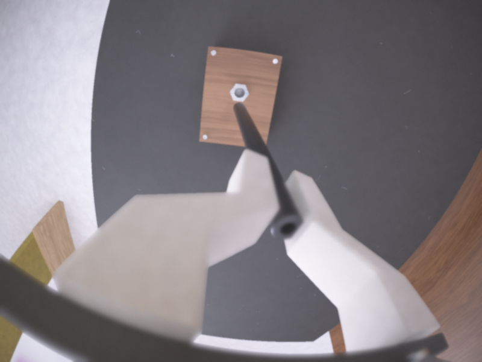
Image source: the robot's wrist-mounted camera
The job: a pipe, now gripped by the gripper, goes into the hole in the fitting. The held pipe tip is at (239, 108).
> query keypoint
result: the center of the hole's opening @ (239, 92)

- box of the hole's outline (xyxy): [234, 87, 244, 97]
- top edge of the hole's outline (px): (239, 87)
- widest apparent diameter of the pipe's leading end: 12 px
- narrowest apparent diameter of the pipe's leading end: 11 px
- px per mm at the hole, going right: 1.1
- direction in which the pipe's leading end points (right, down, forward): [-0.11, -0.55, 0.83]

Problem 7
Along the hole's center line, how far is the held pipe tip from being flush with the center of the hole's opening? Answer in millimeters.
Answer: Unclear from nearly end-on: about 22 to 43 mm. A side view would help.
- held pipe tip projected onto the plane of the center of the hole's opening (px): (239, 100)
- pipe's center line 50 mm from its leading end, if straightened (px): (238, 126)

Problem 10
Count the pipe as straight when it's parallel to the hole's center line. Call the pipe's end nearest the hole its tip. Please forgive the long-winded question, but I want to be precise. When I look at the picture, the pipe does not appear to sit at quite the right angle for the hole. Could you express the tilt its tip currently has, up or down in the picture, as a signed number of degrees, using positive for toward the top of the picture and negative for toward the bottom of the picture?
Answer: +3°

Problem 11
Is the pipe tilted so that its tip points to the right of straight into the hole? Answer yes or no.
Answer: no

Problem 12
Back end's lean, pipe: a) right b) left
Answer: a

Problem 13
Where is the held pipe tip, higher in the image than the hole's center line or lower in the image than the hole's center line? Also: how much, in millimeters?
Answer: lower, 7.1 mm
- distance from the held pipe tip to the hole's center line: 7.1 mm
